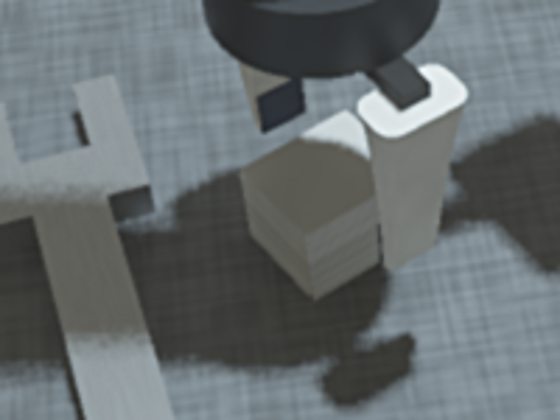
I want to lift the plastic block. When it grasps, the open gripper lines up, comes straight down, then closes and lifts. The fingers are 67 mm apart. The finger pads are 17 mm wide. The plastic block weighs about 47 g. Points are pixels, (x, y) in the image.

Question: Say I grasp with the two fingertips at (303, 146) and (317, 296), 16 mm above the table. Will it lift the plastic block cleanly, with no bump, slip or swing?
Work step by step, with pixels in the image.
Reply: Way in: clear.
The fingers overlap it by 16 mm from their tips.
Width at the pads: 49 mm
Once gripped, the pads press on it about 10° from head-on.
Weight: about 47 g
Center of mass: (330, 204), 8 mm horizontally from the middle of where it's gripped
The pads can hold that.
Answer: Yes
